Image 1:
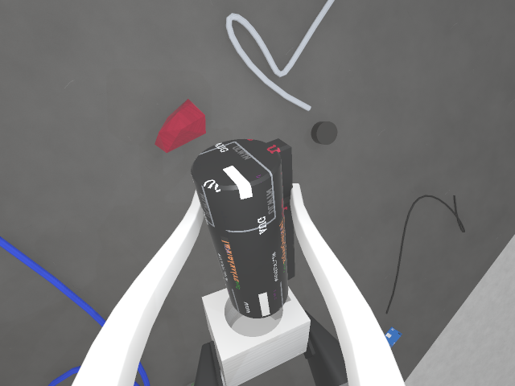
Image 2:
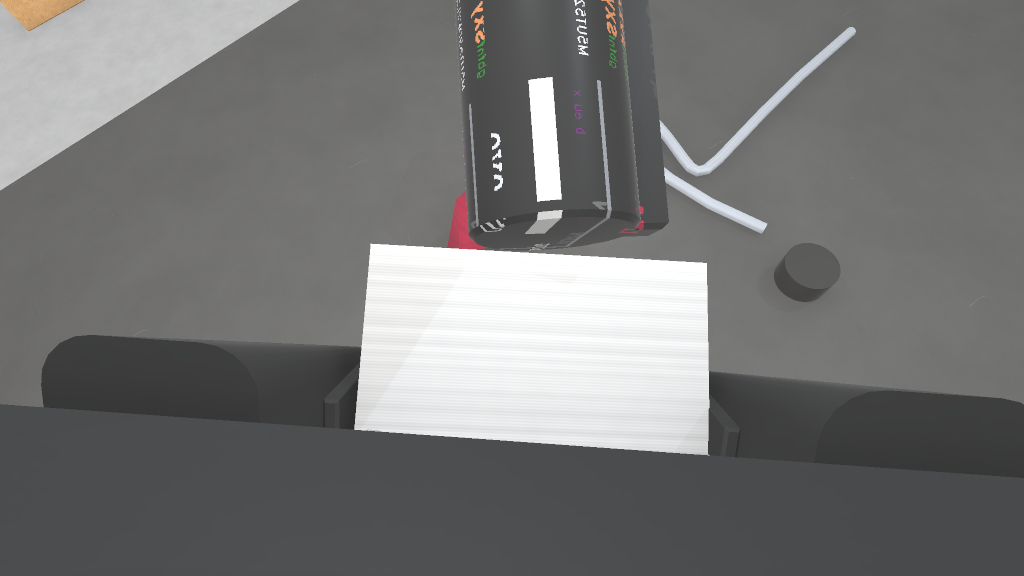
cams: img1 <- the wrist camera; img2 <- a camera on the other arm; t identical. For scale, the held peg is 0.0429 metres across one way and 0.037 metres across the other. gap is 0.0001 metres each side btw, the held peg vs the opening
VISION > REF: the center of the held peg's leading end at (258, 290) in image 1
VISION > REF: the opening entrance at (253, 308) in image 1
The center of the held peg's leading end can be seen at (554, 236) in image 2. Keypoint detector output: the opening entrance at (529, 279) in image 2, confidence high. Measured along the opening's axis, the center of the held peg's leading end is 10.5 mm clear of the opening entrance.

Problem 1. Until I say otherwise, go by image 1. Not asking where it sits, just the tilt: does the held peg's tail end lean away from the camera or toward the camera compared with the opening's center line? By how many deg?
Toward, 6°

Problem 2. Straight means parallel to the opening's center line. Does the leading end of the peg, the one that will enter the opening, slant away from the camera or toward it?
away

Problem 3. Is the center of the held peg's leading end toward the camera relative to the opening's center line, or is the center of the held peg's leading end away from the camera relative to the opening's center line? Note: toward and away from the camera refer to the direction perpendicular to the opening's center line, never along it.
Away

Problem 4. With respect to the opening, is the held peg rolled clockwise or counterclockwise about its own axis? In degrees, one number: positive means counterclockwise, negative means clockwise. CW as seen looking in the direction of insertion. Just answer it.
6

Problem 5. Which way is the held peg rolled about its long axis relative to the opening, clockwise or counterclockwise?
Counterclockwise

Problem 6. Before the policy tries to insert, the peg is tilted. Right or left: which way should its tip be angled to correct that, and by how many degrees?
Left, 5 degrees
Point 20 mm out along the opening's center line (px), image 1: (252, 287)
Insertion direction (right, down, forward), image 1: [0.02, 0.84, 0.54]
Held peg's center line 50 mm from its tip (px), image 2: (537, 16)
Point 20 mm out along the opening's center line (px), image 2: (532, 187)
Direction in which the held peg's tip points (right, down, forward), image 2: [0.07, 0.99, -0.08]
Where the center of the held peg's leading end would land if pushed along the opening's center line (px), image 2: (552, 283)
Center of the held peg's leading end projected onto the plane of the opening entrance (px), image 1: (259, 301)

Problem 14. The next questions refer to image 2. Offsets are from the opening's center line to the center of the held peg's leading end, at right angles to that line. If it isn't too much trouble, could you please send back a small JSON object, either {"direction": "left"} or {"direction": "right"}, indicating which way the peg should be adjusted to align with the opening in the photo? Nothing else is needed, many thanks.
{"direction": "left"}

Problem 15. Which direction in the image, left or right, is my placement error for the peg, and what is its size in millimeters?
Right, 5.0 mm

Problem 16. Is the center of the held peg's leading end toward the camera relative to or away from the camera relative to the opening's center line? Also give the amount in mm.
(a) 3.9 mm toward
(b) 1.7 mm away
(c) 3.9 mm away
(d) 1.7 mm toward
c

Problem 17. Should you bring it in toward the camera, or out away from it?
In toward the camera
